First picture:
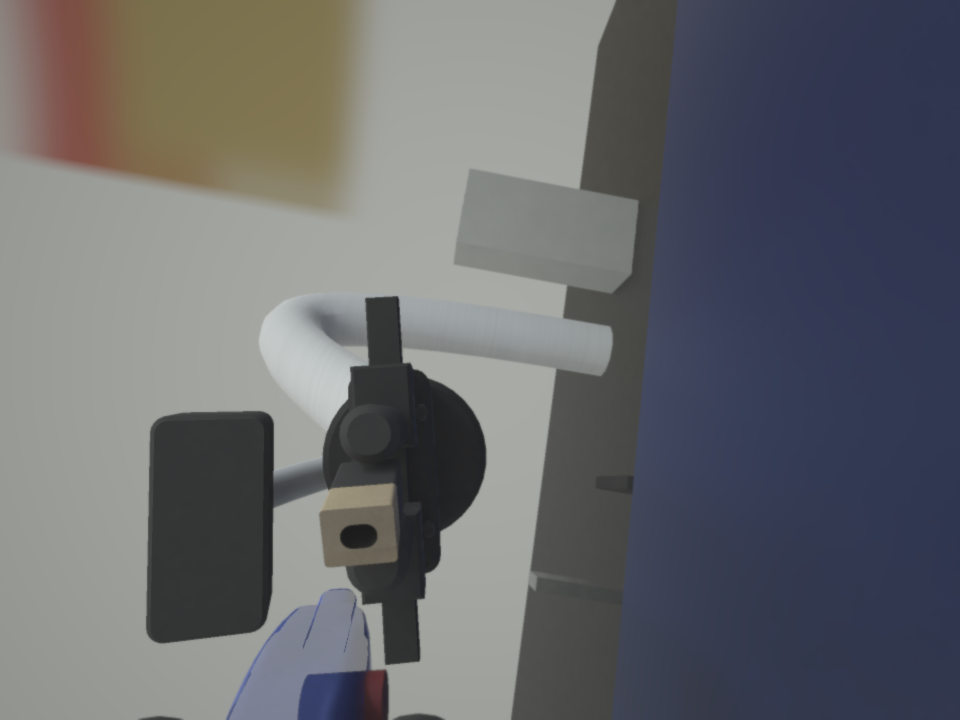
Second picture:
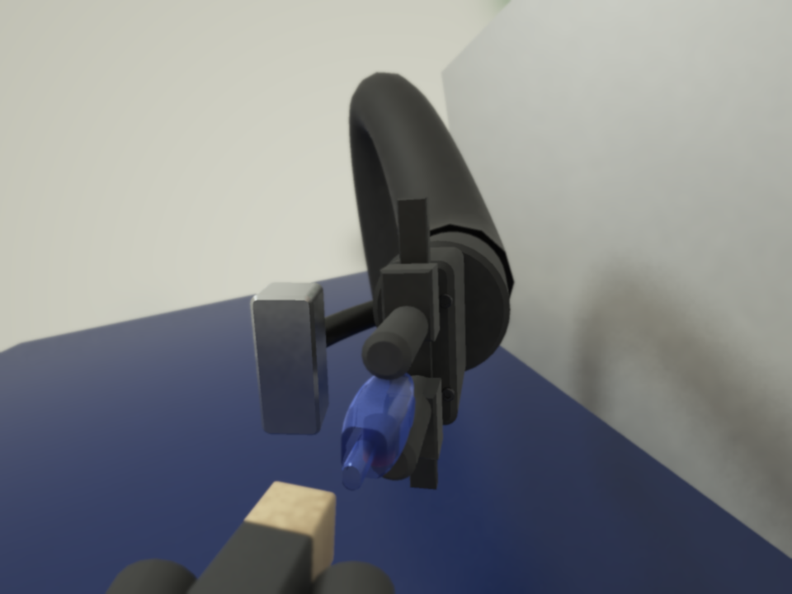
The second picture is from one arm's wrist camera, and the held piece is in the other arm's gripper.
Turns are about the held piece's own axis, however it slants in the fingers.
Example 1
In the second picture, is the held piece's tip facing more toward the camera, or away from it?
Toward
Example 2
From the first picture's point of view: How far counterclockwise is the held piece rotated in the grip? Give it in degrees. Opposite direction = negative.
5
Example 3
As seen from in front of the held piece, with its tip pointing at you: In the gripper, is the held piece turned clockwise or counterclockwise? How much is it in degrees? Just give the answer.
Clockwise, 5°
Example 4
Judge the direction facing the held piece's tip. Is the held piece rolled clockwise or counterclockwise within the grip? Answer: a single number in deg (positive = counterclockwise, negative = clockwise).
-5
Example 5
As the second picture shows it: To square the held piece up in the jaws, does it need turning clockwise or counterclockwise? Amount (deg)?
Counterclockwise, 5°
